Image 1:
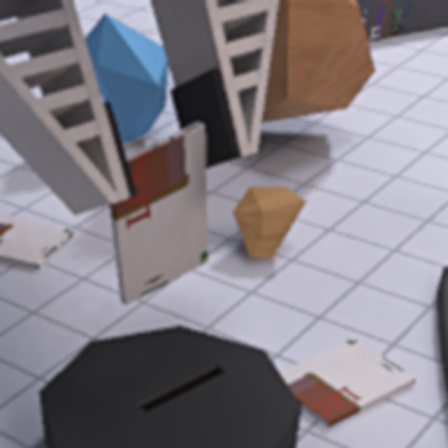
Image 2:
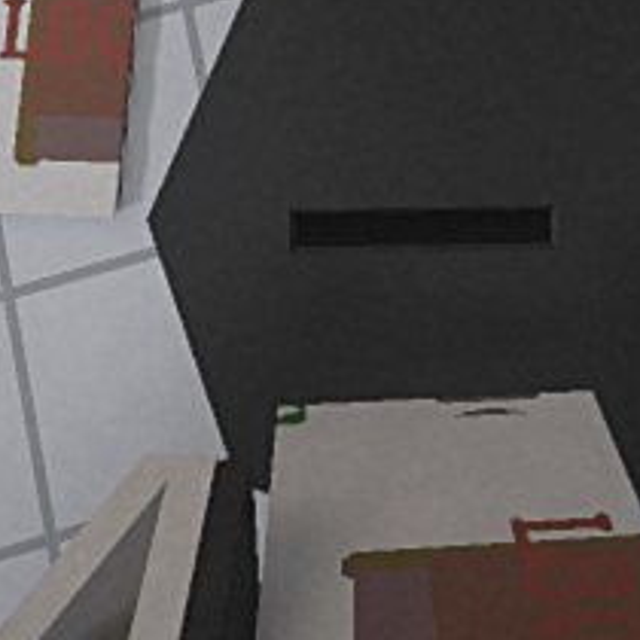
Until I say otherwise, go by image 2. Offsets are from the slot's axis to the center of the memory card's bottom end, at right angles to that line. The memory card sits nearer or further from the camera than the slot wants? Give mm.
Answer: Further, 4.8 mm.
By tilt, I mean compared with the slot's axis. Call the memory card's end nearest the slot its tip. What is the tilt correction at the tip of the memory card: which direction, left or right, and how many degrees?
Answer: Right, 4.9°
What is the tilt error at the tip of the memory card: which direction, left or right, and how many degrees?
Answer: Left, 4.9°
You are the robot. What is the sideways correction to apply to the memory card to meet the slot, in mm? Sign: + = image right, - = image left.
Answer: -1.9 mm
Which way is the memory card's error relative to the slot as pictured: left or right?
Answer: Right
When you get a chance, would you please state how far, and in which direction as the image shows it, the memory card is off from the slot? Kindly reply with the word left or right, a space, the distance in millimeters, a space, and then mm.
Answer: right 1.9 mm
